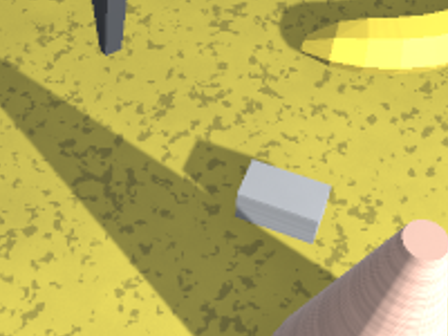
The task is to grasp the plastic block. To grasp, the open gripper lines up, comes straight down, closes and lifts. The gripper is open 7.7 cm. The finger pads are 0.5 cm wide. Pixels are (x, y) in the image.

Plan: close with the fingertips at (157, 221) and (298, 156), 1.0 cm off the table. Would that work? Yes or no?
No
